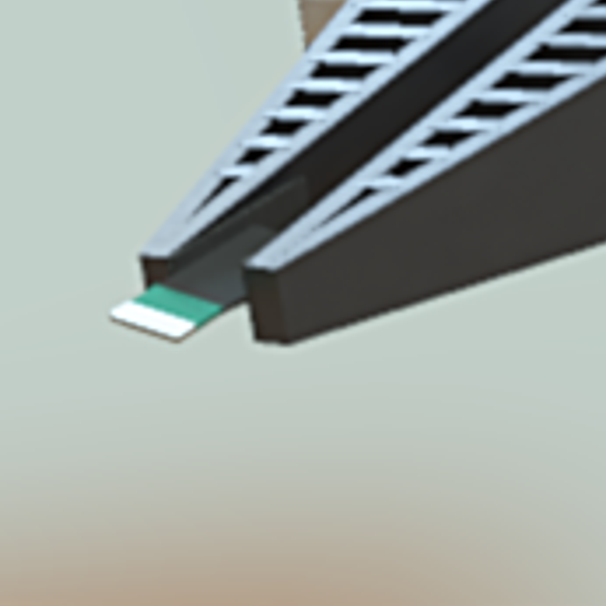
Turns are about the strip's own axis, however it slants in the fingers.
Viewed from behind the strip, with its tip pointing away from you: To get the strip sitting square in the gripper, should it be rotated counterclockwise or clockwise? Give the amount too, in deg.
clockwise, 12°
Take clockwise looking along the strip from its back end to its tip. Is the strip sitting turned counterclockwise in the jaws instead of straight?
yes
